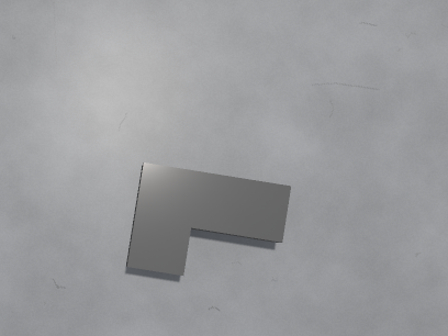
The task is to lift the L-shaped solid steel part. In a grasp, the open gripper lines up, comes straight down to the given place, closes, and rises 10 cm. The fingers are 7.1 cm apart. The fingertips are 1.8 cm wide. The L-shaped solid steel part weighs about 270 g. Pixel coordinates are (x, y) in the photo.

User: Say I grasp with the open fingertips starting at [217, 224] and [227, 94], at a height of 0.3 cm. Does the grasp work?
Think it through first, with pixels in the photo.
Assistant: Way in: a finger hits the L-shaped solid steel part at [239, 235].
Answer: No
